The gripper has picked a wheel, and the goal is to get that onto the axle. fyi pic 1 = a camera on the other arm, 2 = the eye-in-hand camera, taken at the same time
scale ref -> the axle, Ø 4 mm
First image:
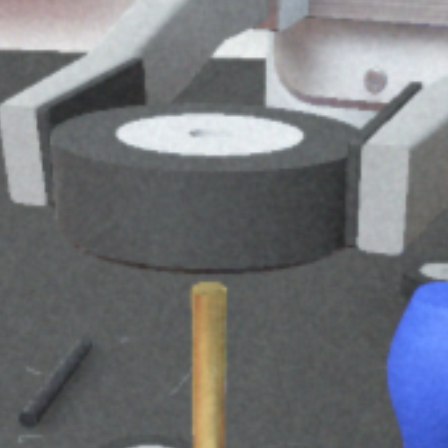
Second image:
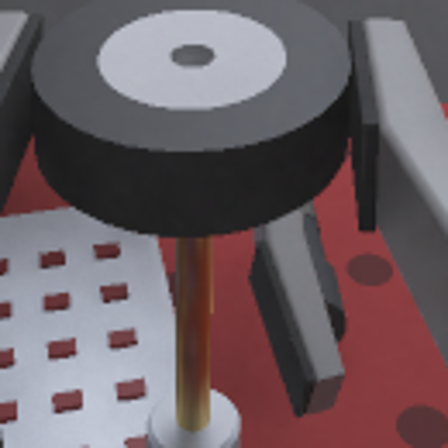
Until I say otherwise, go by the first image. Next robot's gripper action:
It's lined up and straight, so guide it straight on.
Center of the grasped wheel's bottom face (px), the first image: (209, 227)
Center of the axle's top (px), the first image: (209, 286)
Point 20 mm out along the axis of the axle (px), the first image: (208, 101)
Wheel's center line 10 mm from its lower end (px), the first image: (210, 133)
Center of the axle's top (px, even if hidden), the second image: (193, 191)
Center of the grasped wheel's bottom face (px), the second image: (192, 138)
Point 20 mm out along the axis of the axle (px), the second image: (193, 26)
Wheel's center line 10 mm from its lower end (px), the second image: (192, 55)
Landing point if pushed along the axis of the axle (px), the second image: (192, 192)
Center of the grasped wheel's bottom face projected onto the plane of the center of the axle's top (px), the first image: (210, 286)
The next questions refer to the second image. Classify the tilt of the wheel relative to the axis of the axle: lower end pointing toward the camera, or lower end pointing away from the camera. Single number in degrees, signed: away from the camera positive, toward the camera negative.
0
